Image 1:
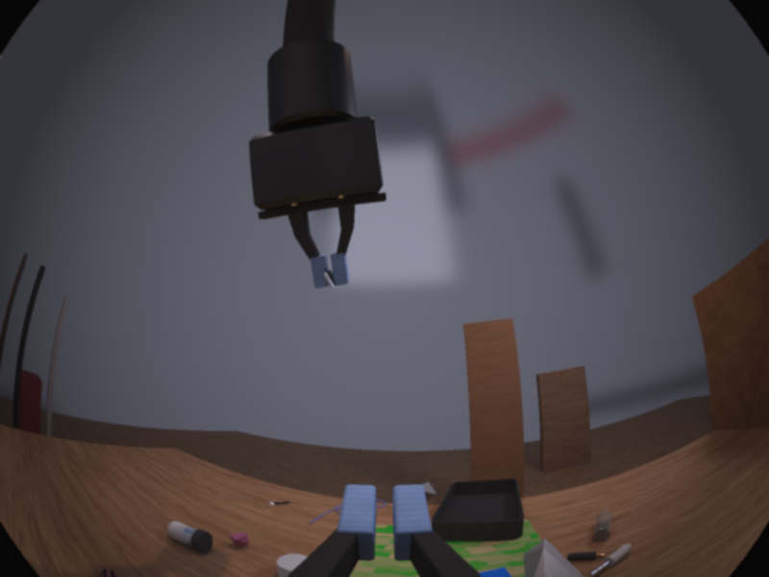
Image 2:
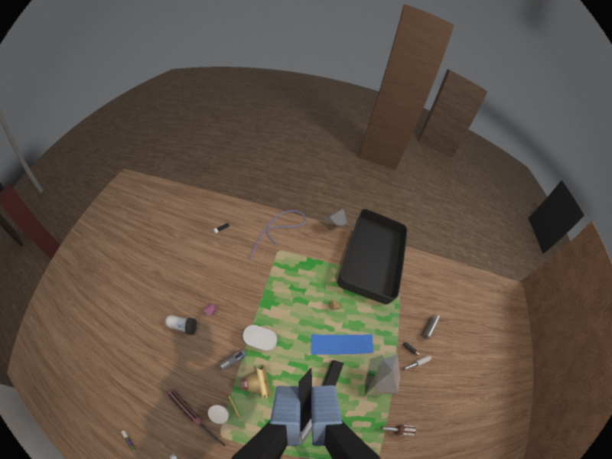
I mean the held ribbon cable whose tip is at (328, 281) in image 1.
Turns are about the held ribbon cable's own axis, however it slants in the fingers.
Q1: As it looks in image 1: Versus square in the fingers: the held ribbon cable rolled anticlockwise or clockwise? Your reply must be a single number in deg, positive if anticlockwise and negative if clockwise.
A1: 23
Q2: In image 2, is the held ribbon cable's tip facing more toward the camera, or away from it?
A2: Away
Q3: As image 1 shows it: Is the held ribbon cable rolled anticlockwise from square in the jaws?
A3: Yes
